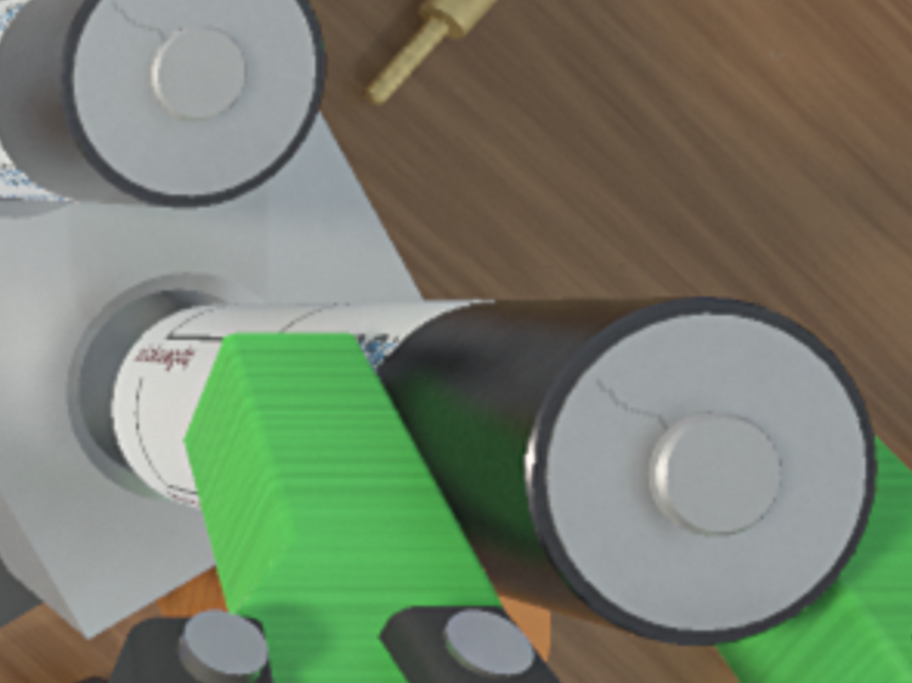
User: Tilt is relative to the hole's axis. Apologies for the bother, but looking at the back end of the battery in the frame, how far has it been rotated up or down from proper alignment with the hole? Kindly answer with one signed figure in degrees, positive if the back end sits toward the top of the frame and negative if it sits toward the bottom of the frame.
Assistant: +5.0°
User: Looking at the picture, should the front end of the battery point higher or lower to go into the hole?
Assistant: higher
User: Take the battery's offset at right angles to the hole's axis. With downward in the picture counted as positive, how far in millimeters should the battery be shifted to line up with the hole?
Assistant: -1 mm
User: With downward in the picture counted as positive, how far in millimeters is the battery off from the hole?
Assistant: +1 mm
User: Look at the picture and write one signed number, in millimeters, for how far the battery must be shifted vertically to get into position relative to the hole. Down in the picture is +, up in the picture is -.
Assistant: -1 mm
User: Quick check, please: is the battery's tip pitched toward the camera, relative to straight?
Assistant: No
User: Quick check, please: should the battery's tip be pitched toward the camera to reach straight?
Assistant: Yes
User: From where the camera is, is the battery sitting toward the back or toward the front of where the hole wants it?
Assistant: front
